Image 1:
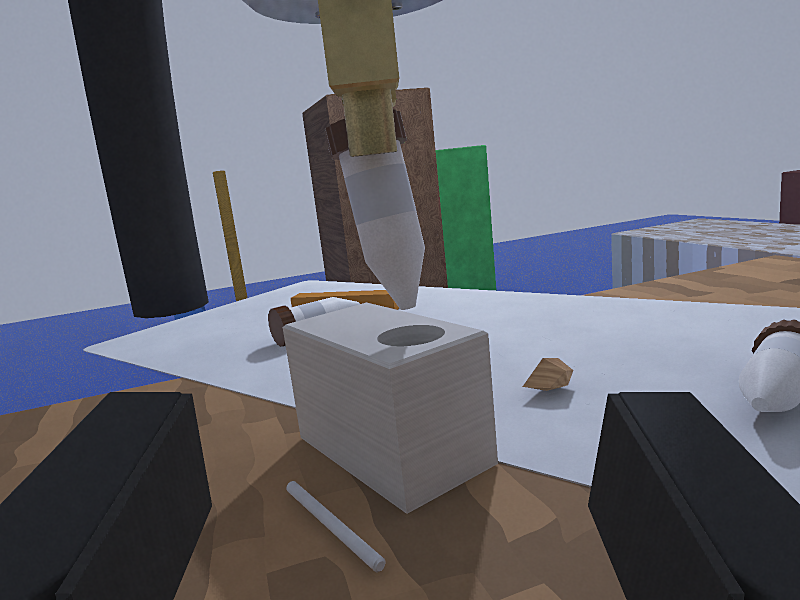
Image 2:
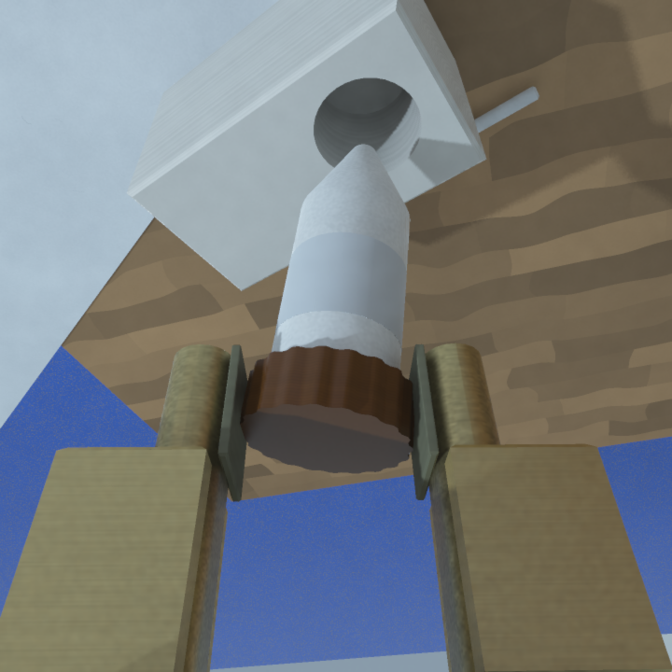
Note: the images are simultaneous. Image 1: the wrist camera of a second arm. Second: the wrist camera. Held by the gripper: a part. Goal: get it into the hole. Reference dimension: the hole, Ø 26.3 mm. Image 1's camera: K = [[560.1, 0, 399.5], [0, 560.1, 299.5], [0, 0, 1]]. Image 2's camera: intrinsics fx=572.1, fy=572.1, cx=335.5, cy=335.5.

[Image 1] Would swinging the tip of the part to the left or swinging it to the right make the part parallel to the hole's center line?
Left
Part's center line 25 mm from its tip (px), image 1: (392, 244)

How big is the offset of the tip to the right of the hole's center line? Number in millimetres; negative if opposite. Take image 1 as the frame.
0.1
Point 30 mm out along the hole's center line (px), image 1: (402, 258)
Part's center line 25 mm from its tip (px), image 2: (353, 234)

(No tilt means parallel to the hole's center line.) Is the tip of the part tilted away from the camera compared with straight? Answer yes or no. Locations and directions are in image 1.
no

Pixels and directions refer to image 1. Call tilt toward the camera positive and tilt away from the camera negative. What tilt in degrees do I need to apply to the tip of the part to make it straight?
-7°
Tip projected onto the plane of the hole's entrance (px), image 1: (411, 333)
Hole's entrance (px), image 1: (410, 335)
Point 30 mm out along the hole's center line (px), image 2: (374, 207)
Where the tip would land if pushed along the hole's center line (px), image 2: (362, 130)
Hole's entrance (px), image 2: (367, 130)
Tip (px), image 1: (408, 308)

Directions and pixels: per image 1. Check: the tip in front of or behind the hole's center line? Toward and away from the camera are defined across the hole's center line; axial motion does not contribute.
Behind
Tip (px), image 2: (363, 154)
